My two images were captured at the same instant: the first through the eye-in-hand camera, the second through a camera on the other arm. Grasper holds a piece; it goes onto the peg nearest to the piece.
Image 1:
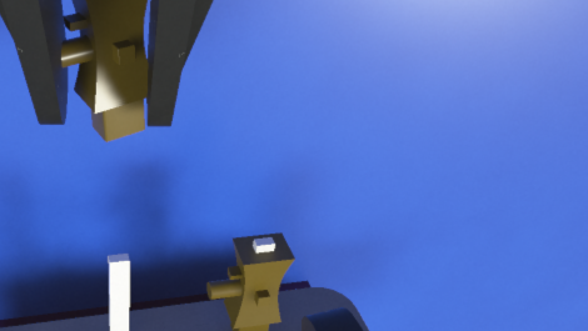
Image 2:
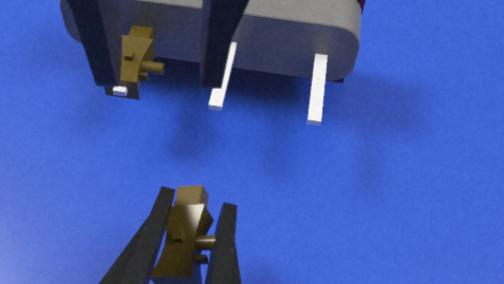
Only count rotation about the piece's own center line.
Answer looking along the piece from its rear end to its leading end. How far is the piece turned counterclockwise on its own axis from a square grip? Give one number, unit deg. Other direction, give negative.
+26.8
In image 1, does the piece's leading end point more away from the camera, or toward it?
away
